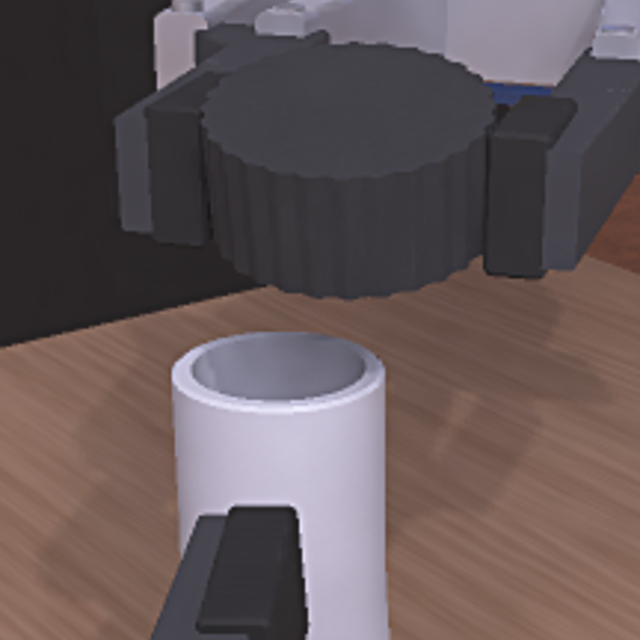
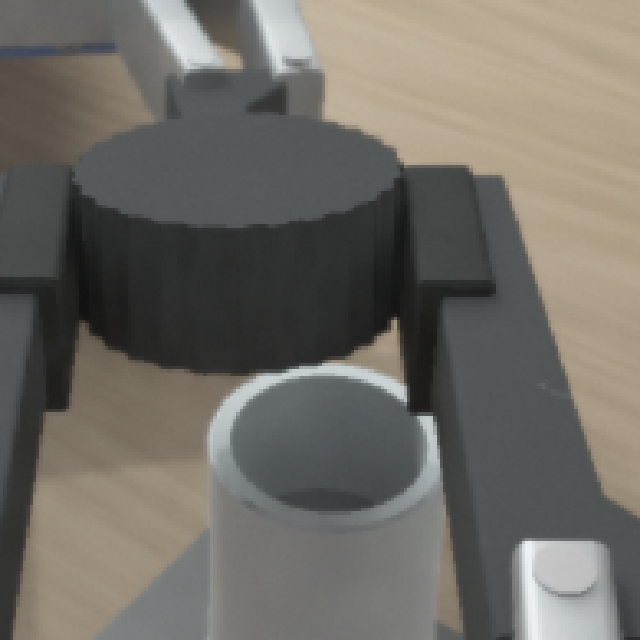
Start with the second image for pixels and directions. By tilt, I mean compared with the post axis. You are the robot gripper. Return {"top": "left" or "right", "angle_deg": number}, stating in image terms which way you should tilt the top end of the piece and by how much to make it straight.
{"top": "right", "angle_deg": 2}
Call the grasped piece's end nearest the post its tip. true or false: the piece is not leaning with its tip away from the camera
true
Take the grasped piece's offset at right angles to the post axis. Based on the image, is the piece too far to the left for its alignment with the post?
Yes
